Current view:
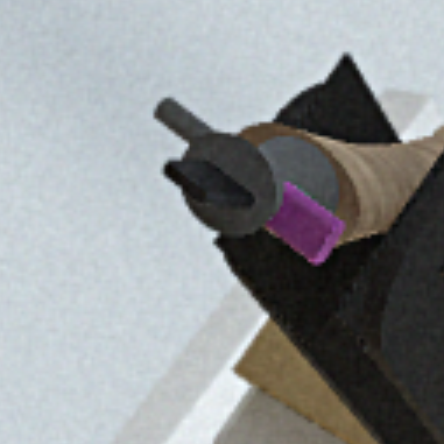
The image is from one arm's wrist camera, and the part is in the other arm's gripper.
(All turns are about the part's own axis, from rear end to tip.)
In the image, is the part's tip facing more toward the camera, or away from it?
Toward

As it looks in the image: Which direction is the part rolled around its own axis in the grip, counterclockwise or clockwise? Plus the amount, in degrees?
Clockwise, 9 degrees

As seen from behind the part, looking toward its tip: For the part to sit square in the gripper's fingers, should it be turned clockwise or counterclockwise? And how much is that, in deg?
Clockwise, 9 degrees

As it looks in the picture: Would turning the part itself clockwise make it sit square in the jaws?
No
